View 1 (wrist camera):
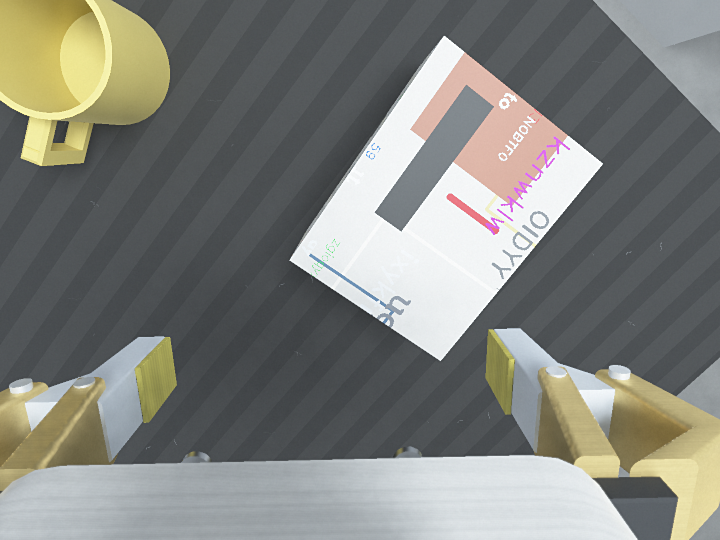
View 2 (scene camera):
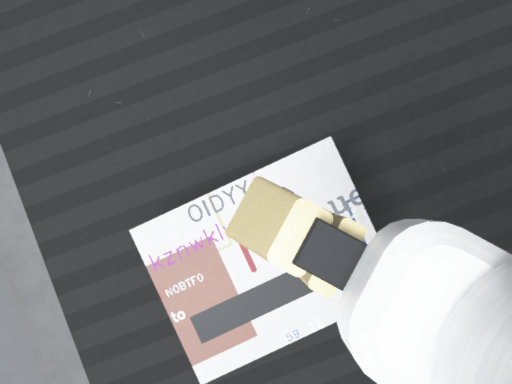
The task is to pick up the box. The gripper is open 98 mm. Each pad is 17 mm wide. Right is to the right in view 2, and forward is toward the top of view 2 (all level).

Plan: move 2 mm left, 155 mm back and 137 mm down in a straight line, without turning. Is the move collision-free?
No
